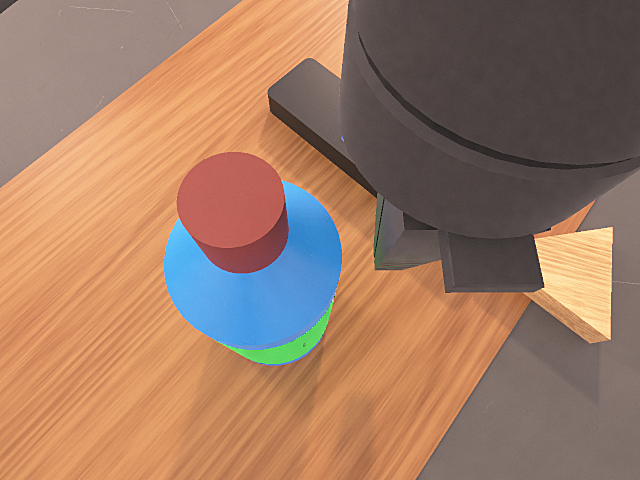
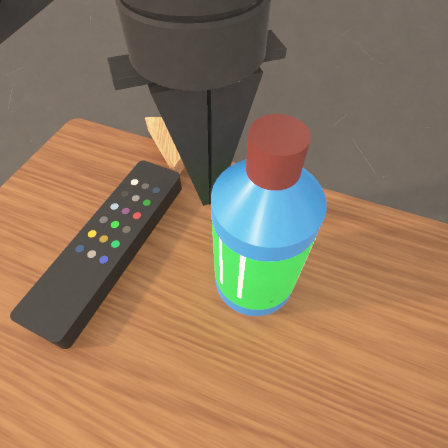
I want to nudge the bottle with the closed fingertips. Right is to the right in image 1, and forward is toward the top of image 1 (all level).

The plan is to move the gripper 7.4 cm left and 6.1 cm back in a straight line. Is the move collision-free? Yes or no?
No
